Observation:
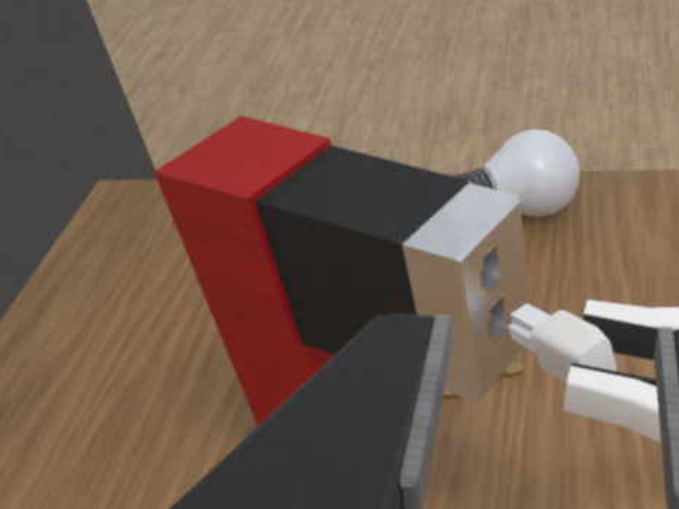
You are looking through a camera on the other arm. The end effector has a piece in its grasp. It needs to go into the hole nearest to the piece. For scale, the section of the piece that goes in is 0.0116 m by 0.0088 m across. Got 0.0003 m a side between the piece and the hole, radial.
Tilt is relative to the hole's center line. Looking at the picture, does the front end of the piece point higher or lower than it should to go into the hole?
higher
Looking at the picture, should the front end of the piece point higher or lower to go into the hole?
lower
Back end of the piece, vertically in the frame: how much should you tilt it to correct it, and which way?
8°, up
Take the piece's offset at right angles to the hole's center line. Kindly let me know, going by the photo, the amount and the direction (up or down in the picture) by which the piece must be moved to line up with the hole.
Down, 1.0 mm
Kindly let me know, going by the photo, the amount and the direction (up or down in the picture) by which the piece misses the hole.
Up, 1.0 mm
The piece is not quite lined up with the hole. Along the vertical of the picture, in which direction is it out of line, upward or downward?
Upward
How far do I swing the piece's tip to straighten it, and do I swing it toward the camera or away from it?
24°, toward the camera
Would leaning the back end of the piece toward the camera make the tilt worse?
Yes
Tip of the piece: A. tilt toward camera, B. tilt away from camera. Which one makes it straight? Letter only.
A
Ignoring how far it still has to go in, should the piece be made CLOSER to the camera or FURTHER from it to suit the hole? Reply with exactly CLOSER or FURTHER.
CLOSER
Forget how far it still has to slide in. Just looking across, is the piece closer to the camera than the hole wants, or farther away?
farther away
